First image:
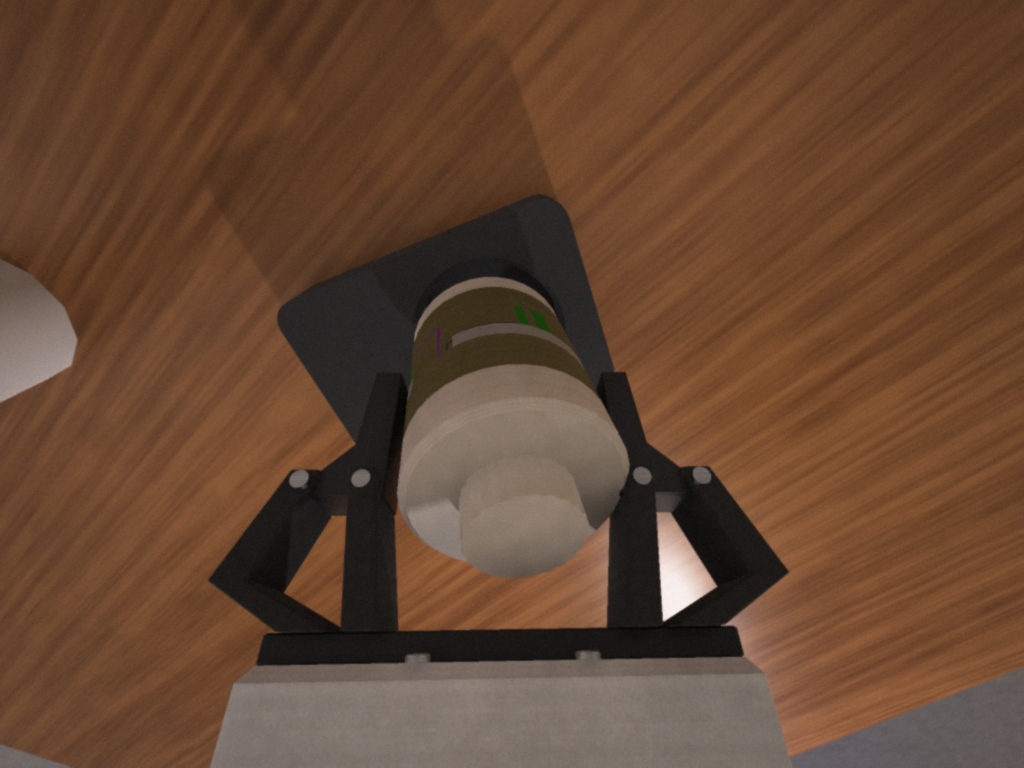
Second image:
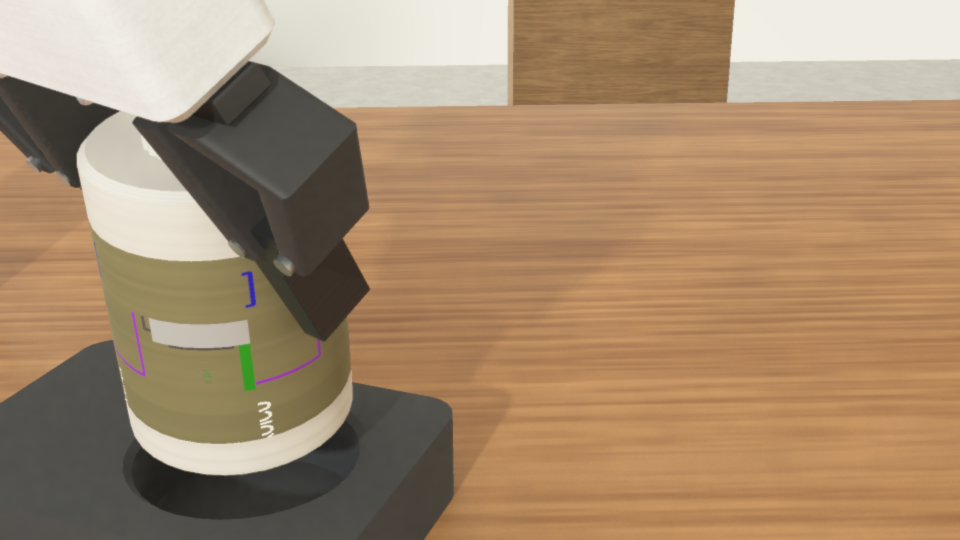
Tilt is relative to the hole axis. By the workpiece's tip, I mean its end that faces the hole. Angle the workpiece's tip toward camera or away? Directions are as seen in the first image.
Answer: away

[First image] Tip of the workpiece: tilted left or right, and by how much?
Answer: Left by 7°

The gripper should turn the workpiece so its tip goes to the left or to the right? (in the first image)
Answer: So the tip goes to the right.
